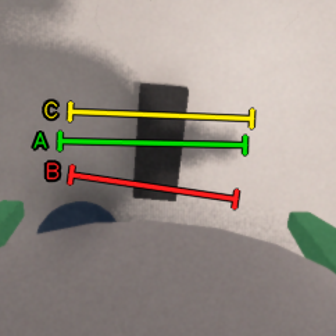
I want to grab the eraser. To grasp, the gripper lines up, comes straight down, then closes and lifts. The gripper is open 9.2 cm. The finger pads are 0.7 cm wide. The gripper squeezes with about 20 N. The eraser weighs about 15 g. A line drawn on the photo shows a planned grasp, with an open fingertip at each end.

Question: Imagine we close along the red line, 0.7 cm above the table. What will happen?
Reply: It's held firmly, and lifts cleanly.
